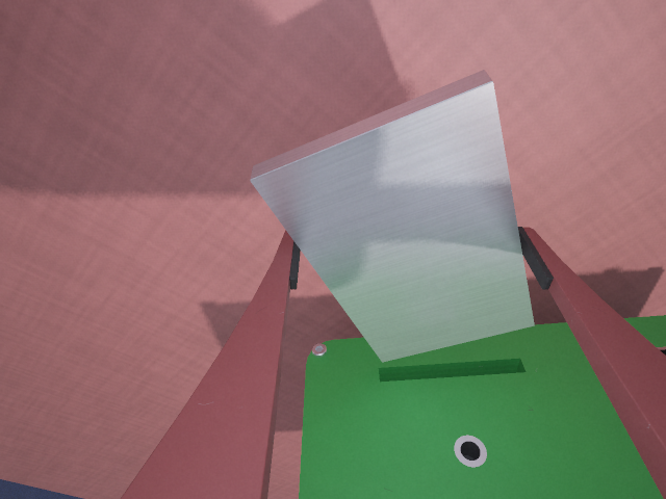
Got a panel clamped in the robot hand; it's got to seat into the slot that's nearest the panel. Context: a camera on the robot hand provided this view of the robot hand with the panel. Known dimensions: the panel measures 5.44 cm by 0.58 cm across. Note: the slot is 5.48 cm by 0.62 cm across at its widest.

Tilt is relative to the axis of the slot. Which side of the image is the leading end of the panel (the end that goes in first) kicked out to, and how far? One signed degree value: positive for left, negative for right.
-15.1°

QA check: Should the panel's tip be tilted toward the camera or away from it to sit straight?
The tip should be tilted 10.1° toward the camera.

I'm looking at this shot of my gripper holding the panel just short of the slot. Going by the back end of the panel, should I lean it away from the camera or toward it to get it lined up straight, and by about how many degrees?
Away from the camera, 10.1°

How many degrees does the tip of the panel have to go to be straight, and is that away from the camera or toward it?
10.1°, toward the camera

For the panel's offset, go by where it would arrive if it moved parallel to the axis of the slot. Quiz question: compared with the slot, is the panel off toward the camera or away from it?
Away from it

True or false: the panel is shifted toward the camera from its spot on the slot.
False
